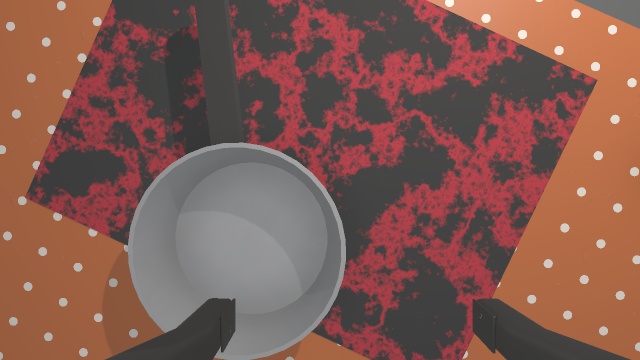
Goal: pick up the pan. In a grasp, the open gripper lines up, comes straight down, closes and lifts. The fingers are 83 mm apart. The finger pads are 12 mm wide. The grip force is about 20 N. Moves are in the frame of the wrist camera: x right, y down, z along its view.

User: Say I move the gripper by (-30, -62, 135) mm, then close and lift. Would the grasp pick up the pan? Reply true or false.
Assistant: false

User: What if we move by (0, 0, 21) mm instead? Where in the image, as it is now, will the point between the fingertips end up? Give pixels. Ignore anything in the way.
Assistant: (348, 294)

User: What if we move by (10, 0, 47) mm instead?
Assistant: (363, 277)

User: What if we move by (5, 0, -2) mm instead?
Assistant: (368, 317)

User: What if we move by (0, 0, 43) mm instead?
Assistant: (344, 278)

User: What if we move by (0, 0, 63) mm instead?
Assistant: (342, 269)

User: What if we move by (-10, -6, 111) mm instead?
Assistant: (322, 241)

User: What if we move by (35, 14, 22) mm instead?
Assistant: (433, 327)

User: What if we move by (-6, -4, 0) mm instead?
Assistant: (335, 304)
